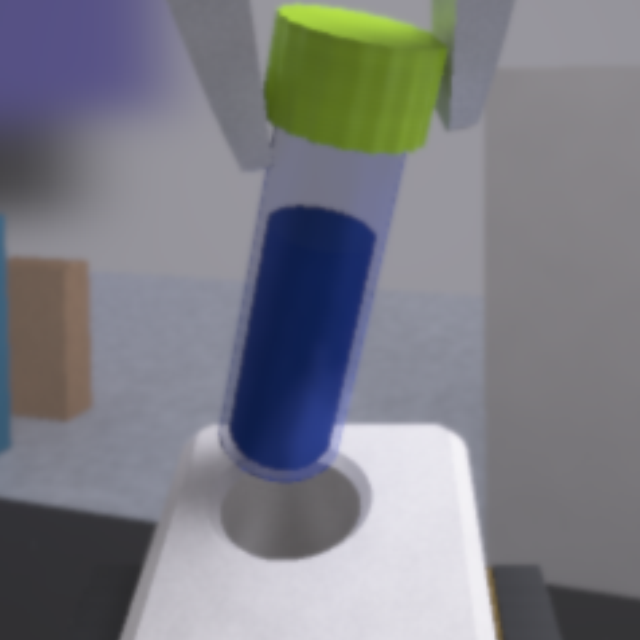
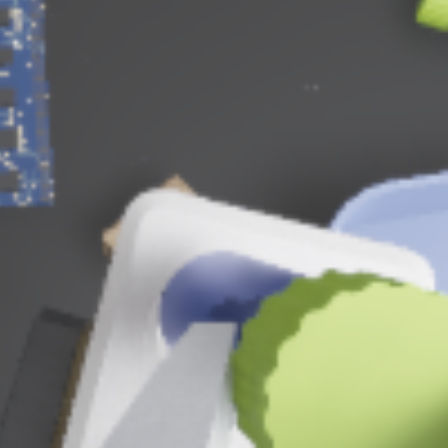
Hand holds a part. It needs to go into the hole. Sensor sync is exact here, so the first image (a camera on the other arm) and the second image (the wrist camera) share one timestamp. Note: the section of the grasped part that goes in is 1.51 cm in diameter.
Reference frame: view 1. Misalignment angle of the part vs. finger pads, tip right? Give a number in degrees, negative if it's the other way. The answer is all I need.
-19
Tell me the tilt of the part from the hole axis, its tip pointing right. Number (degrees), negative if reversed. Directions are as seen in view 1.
-12
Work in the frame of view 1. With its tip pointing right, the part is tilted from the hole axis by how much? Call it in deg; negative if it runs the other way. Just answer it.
-12
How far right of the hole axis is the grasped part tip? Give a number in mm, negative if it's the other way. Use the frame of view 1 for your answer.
-1
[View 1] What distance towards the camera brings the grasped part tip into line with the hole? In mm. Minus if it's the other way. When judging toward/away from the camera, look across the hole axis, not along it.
4
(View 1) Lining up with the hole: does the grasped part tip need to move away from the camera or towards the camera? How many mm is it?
4 mm towards
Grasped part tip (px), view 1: (277, 444)
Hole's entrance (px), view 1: (290, 497)
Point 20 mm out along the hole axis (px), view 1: (285, 353)
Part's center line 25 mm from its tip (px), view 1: (314, 264)
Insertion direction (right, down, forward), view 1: [0.00, 0.95, 0.30]
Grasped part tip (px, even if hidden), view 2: (222, 314)
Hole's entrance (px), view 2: (228, 344)
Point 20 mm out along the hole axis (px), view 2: (234, 368)
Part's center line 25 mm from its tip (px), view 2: (282, 347)
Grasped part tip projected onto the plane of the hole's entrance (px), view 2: (221, 310)
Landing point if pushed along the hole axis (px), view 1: (279, 475)
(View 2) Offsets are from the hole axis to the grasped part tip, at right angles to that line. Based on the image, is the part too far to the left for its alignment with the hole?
Yes
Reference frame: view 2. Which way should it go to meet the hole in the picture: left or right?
Right
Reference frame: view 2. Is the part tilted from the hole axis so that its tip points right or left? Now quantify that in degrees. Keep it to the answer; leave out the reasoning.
12 degrees left
